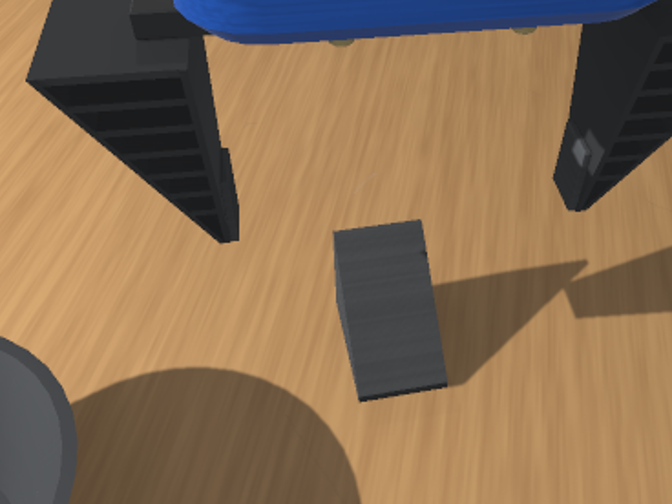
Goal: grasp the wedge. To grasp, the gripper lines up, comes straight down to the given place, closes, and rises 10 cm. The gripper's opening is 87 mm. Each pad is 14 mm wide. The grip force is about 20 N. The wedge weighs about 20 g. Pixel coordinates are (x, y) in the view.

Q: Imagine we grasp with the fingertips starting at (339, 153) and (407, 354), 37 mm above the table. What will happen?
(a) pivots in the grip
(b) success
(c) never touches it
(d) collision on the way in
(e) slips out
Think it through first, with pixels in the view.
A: Way in: clear.
Between the pads: nothing. They close 3 mm short of it.
Answer: c
